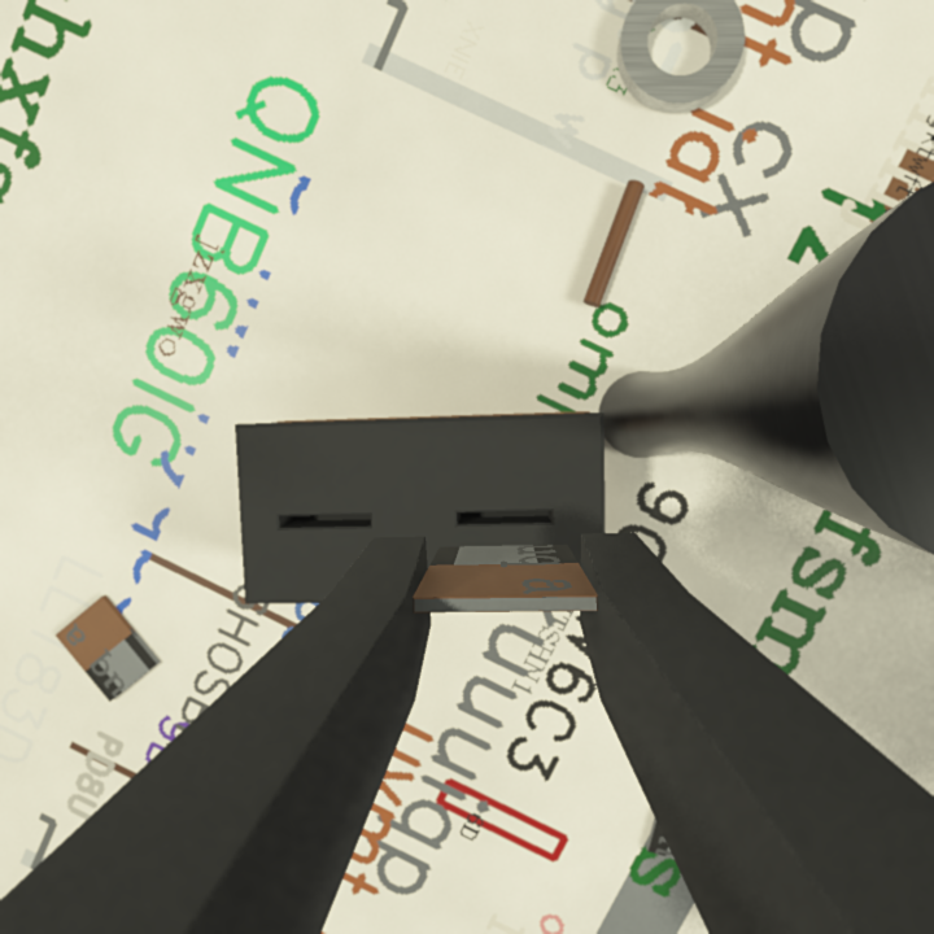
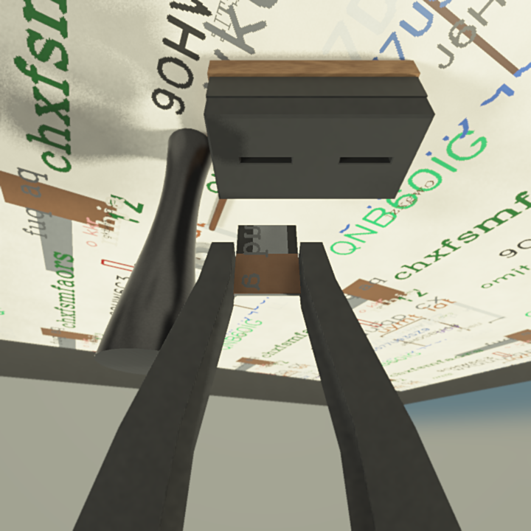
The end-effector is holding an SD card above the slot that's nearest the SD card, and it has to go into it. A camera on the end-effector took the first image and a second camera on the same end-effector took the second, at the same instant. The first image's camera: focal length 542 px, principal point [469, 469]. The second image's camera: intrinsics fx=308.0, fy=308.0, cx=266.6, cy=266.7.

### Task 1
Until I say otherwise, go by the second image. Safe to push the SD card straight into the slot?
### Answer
Yes. It's lined up and straight, so guide it straight in.
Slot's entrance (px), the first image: [504, 517]
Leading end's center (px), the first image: [503, 551]
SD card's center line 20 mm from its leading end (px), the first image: [503, 579]
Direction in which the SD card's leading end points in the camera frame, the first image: [0.06, -0.07, 1.00]
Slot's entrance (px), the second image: [266, 160]
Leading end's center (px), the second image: [267, 226]
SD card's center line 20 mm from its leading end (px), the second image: [267, 266]
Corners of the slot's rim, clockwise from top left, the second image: [239, 157], [292, 157], [291, 163], [240, 163]
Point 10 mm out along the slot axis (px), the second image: [266, 174]
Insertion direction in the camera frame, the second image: [0.00, -0.84, 0.54]
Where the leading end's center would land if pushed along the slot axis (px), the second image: [267, 161]
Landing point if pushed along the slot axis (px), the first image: [502, 517]
